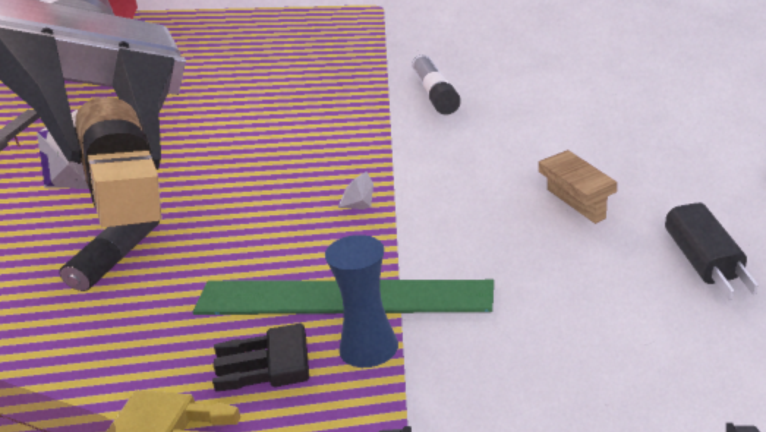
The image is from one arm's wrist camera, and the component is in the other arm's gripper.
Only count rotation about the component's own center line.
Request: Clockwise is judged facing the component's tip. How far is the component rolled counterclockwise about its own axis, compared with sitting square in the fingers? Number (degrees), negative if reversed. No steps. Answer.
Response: 13
